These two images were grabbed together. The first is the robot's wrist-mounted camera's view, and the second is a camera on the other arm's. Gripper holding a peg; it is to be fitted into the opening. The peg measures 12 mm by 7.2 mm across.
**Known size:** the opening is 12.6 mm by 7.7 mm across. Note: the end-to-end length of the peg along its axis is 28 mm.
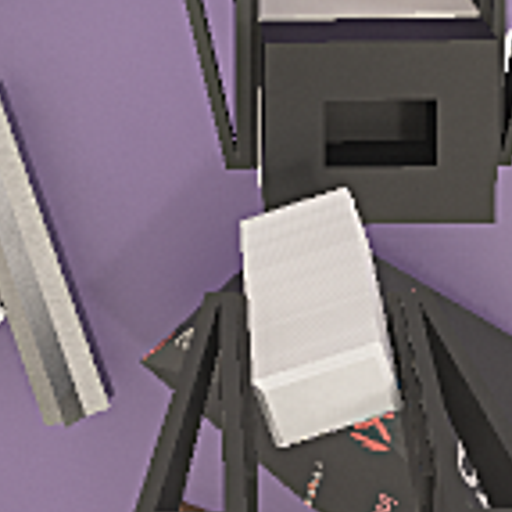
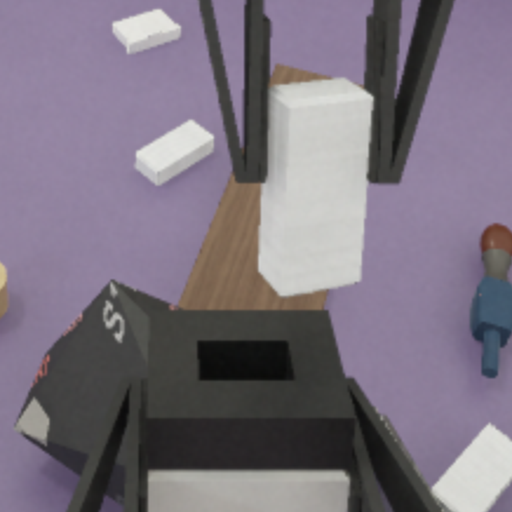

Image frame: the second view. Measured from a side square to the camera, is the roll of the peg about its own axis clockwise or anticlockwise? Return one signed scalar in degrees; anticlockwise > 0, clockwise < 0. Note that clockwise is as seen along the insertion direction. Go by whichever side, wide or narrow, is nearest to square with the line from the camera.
29

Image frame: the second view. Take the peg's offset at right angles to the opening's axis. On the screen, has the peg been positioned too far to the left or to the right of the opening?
It has been positioned too far to the right.

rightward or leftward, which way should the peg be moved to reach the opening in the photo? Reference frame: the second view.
leftward

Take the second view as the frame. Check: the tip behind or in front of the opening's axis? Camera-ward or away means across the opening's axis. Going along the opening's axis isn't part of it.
Behind

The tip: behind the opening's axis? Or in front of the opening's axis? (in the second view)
Behind

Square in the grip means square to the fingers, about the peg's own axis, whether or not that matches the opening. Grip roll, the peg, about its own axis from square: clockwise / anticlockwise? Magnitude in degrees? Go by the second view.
19° anticlockwise

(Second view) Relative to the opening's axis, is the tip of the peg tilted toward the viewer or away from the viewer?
Toward

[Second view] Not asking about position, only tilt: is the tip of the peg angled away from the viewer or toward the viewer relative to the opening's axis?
Toward

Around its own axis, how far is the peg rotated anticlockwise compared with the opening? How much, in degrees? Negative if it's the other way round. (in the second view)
19

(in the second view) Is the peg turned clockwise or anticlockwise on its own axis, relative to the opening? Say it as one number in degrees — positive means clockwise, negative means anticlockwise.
-19
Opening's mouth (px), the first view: (381, 133)
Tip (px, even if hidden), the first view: (304, 229)
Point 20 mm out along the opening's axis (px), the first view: (409, 210)
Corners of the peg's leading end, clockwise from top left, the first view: (249, 221), (341, 191), (358, 236), (266, 266)
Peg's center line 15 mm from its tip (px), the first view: (316, 311)
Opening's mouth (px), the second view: (244, 359)
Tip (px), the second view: (308, 280)
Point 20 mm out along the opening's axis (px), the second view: (249, 233)
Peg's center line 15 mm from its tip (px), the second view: (313, 182)
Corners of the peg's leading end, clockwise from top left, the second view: (265, 276), (331, 264), (351, 284), (283, 297)
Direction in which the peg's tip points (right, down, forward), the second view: [-0.01, 0.96, 0.28]
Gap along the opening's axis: 7.2 mm
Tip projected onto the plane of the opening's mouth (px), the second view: (305, 322)
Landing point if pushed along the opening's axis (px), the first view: (298, 200)

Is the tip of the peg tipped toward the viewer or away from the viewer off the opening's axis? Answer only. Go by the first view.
Toward
